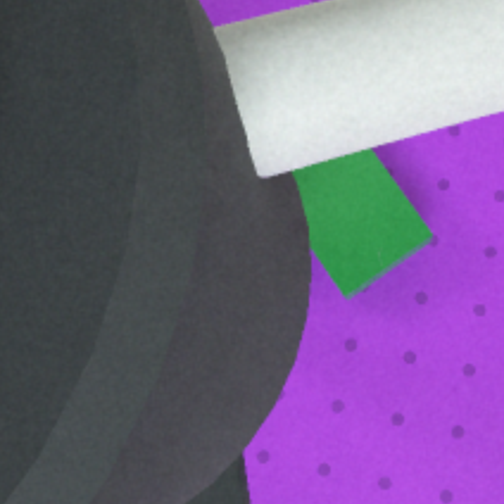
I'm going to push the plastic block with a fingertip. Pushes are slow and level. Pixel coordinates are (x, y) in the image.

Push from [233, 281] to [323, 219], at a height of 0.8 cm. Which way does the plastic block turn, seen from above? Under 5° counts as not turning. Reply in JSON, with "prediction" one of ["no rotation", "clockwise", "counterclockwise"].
{"prediction": "no rotation"}
